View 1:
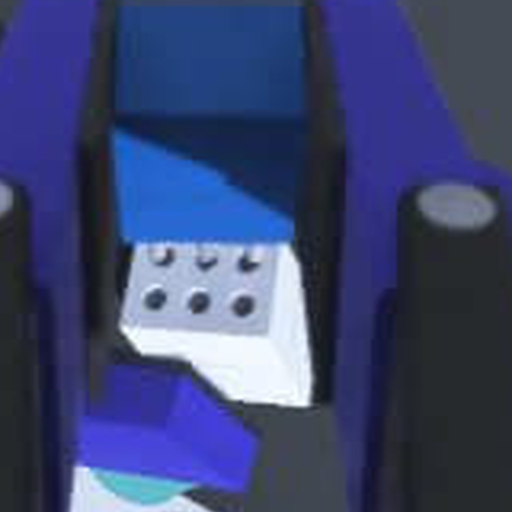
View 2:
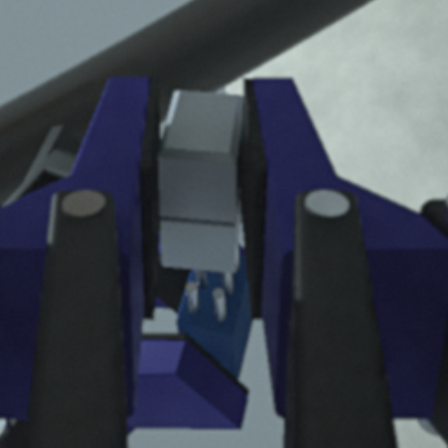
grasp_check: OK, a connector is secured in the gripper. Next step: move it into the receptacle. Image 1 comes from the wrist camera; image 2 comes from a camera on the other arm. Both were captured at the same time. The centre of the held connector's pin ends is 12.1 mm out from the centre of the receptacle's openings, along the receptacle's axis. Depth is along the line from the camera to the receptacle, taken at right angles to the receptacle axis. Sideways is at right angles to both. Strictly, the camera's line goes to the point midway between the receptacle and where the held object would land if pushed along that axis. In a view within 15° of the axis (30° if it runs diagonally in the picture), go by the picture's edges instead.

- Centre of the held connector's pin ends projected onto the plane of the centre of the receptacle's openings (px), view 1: [232, 275]
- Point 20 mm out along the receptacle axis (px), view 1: [151, 201]
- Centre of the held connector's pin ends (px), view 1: [205, 229]

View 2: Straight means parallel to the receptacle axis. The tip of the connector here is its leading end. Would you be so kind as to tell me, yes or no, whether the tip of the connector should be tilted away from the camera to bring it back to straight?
Yes

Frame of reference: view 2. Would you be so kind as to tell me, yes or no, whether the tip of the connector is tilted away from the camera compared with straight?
No
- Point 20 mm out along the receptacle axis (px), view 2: [206, 309]

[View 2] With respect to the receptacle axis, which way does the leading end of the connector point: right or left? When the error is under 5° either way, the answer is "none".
none

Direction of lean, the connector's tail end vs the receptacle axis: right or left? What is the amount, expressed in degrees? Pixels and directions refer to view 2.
3° right

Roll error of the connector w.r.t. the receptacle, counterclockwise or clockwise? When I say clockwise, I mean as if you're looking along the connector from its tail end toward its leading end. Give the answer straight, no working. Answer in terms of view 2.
Counterclockwise
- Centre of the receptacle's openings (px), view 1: [201, 279]
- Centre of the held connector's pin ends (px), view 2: [212, 264]
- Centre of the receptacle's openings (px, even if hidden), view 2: [205, 230]

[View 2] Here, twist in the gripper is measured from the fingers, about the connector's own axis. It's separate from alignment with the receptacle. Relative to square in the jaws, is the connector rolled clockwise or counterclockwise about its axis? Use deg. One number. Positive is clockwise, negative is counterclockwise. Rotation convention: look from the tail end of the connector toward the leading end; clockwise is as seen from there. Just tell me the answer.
0

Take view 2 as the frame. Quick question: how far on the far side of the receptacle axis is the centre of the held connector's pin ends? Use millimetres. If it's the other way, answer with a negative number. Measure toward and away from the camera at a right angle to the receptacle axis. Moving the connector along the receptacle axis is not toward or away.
+3.4

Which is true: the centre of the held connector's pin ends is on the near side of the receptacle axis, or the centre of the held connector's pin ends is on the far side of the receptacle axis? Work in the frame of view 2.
Far side
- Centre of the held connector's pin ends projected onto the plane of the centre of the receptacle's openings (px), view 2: [211, 216]
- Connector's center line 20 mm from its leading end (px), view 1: [208, 140]

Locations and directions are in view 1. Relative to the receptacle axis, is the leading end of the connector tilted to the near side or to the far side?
Far side

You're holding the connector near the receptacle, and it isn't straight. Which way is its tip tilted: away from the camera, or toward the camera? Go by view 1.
away
